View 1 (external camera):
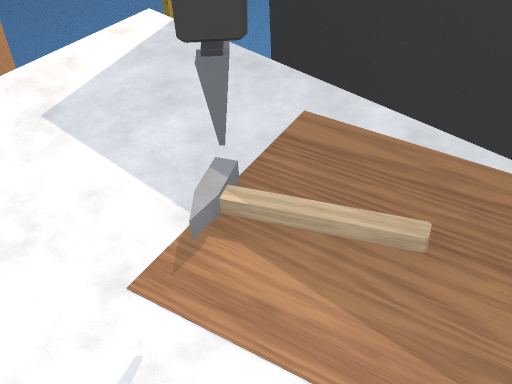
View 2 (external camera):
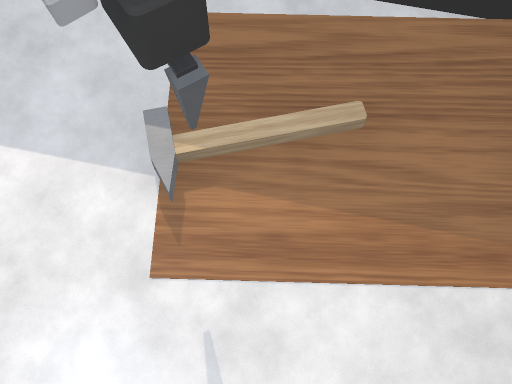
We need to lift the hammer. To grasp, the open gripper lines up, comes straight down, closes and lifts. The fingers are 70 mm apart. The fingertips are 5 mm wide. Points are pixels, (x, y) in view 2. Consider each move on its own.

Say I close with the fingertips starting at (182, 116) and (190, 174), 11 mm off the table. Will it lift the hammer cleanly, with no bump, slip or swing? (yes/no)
yes

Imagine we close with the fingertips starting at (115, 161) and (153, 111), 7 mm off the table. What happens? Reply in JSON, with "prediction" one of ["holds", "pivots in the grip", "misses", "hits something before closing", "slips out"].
{"prediction": "slips out"}

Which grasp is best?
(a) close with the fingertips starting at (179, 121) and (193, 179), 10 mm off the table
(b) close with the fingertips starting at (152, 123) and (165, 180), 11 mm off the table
(a)

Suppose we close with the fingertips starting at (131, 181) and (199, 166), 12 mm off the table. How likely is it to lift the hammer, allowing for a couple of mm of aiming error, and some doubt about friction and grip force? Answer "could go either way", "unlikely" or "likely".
could go either way

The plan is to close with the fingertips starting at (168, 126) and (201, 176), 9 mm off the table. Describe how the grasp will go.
A finger hits the hammer on the way in.

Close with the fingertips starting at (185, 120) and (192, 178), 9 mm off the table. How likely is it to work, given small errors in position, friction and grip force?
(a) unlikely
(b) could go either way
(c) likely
c

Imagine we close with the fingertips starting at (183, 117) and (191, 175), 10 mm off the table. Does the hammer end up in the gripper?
Yes.

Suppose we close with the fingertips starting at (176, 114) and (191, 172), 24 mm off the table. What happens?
The fingers miss it, and close on air.

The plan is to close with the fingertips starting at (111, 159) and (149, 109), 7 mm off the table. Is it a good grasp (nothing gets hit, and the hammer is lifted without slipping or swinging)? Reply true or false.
false
